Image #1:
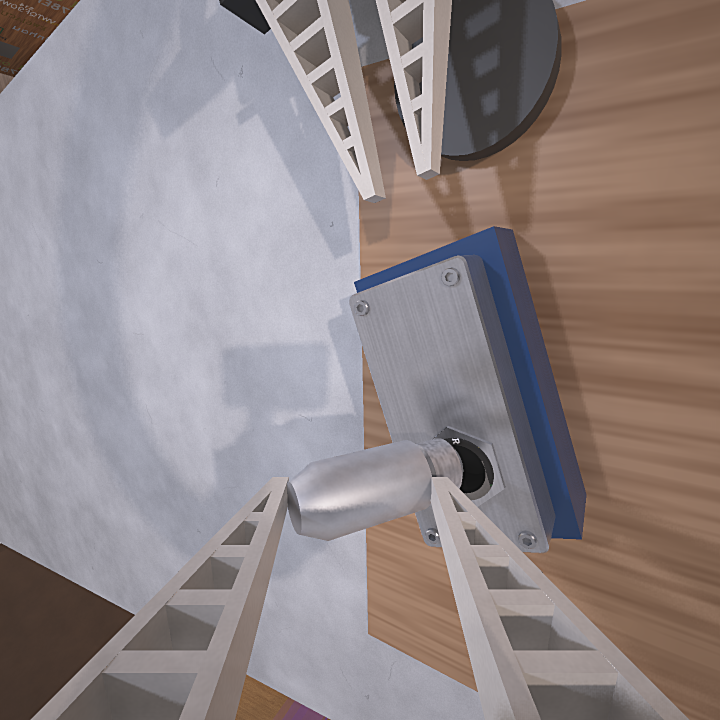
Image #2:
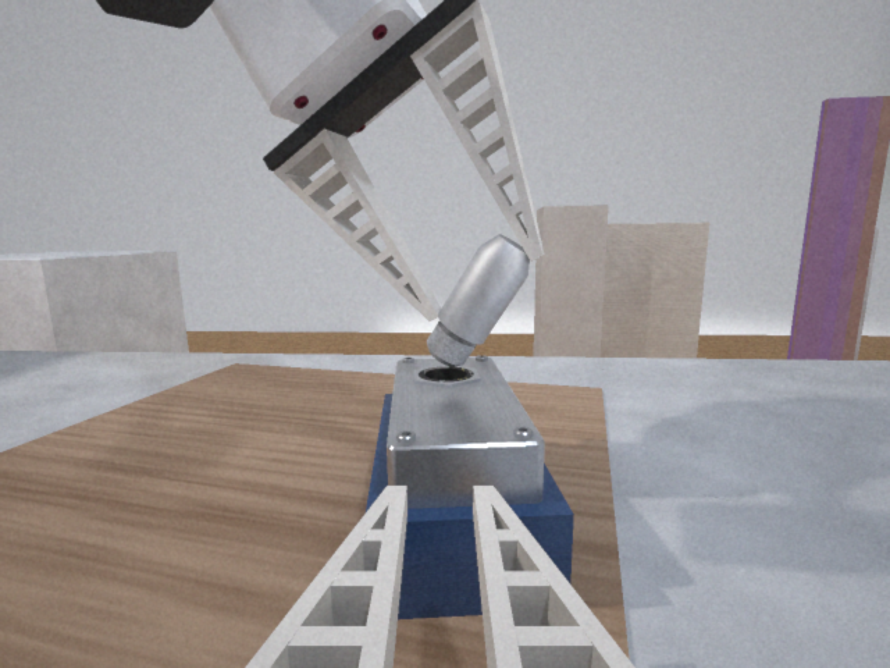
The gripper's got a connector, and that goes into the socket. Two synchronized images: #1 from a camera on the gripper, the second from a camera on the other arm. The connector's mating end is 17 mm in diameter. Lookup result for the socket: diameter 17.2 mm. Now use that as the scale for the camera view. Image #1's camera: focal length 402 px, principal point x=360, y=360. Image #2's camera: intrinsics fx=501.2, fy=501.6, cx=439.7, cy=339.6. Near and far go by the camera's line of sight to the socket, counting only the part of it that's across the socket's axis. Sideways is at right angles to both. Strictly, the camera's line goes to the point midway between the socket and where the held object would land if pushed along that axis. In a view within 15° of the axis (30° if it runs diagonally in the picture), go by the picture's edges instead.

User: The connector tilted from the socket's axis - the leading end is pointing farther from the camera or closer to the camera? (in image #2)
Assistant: farther
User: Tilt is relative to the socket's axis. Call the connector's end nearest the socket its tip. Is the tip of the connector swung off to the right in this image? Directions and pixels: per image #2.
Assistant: No.
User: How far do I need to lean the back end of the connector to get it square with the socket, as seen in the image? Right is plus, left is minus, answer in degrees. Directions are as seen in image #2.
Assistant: -31°
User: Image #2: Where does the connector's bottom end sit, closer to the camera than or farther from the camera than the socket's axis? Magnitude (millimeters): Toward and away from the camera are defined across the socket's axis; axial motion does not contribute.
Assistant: closer, 6 mm
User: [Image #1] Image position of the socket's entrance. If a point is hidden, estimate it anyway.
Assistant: x=459, y=469
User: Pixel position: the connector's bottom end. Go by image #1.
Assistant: x=450, y=463
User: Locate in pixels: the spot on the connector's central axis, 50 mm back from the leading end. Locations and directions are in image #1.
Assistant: x=295, y=507
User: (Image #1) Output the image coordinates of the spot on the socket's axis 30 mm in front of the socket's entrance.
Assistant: x=424, y=519
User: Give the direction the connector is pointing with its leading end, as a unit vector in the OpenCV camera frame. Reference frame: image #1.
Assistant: [0.90, -0.11, 0.43]
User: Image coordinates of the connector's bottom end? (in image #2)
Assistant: x=442, y=356
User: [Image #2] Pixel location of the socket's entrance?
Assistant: x=445, y=373
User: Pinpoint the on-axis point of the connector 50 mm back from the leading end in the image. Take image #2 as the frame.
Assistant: x=513, y=245
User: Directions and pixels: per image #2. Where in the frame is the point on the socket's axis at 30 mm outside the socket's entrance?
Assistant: x=445, y=299
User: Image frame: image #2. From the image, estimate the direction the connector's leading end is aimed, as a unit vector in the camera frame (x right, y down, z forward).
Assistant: [-0.50, 0.79, 0.34]
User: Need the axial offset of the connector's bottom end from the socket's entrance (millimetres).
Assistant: 9 mm
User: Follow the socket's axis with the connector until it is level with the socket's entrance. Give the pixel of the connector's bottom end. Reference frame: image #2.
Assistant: x=442, y=378
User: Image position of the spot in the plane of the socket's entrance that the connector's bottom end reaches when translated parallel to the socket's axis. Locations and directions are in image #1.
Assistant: x=459, y=452
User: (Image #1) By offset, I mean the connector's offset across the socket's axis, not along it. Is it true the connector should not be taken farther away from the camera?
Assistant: No
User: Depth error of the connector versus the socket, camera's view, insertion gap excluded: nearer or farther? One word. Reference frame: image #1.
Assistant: nearer
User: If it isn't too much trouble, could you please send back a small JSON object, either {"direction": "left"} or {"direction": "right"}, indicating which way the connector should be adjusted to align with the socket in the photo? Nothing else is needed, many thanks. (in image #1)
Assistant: {"direction": "right"}
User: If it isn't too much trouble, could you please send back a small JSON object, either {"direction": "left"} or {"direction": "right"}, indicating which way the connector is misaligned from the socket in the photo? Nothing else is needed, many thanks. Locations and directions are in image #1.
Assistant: {"direction": "left"}
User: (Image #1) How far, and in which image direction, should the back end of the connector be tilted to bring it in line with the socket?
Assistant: 29° to the right
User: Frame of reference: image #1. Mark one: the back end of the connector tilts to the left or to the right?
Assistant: left
